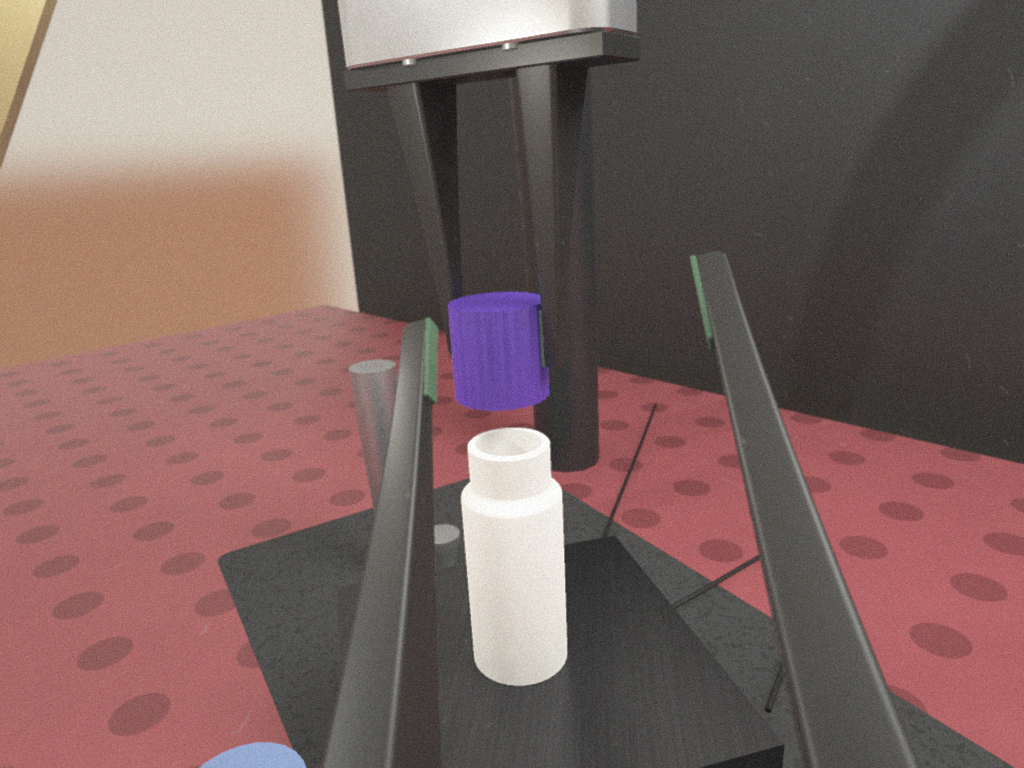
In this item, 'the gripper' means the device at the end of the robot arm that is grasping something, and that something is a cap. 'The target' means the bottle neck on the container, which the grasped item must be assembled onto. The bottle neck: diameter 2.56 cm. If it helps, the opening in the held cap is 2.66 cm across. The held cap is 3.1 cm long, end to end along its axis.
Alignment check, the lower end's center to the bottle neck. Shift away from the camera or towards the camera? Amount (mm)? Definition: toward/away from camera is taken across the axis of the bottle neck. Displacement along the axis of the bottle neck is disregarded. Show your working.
Lower end at (502, 394), bottle neck at (508, 442)
Gap along the axis ≈ 10.4 mm
Pushed straight on, it lands at (504, 423)
Its miss has a component of 19.1 px away from the camera
Scale that way ≈ 1.17 px/mm
Offset = 19.1 / 1.17 = 16.3 mm
Final answer: Towards, 16.3 mm
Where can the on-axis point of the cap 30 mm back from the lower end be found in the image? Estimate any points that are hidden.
(497, 304)
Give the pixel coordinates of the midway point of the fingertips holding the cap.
(504, 360)
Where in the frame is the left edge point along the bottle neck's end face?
(469, 444)
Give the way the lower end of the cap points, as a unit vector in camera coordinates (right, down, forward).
[0.06, 0.95, 0.30]
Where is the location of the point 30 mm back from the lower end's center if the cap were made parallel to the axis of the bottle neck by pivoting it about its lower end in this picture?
(497, 304)
